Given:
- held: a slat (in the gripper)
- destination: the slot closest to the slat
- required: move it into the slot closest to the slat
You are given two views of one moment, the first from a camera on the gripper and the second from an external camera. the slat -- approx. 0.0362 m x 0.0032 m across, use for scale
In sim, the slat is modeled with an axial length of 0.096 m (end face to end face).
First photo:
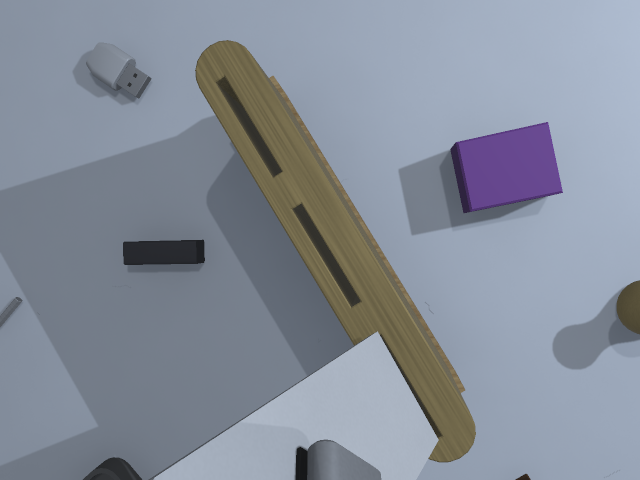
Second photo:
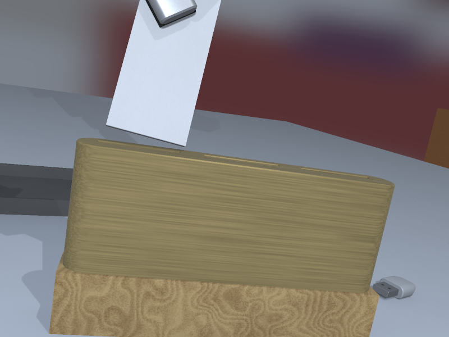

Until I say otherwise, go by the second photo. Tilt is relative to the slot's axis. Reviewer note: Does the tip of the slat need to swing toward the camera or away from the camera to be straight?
The tip needs to swing 18° away from the camera.
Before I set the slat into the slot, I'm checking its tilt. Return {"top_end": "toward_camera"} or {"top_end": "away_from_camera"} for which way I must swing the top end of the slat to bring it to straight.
{"top_end": "toward_camera"}
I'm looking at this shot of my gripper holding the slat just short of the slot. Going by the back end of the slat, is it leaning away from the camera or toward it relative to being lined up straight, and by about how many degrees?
Away from the camera, 18°
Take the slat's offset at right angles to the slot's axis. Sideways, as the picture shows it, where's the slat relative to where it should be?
Too far right
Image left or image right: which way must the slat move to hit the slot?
Image left
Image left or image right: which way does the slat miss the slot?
Image right
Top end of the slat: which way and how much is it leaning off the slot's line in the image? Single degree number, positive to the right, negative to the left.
6°
